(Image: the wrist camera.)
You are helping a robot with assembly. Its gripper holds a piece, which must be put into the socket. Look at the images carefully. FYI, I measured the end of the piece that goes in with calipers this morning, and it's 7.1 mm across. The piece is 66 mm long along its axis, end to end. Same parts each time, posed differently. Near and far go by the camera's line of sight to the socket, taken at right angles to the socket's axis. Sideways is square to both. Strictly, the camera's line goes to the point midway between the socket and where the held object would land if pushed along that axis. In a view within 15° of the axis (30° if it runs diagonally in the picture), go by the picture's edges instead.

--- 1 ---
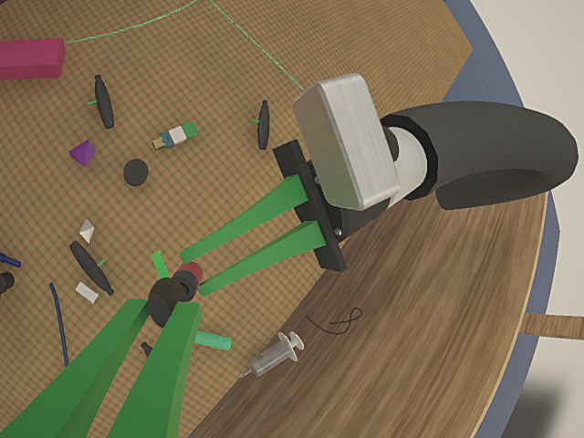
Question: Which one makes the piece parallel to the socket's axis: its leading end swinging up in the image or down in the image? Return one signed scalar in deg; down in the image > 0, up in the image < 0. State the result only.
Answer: -17.4
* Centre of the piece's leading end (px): x=179, y=291

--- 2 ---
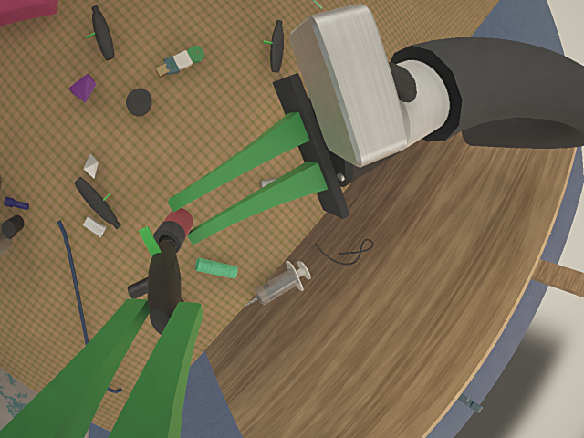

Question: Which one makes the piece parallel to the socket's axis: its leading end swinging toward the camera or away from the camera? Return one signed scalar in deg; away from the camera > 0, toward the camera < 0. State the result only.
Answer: -19.2
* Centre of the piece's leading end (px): x=168, y=244

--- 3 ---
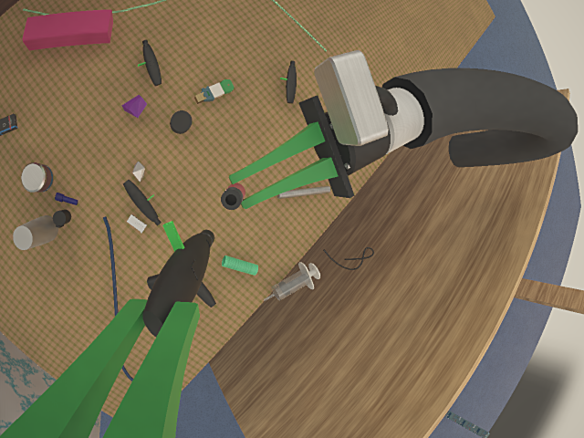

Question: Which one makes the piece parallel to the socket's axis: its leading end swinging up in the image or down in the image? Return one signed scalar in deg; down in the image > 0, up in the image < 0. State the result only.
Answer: -0.1
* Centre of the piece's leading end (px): x=207, y=236
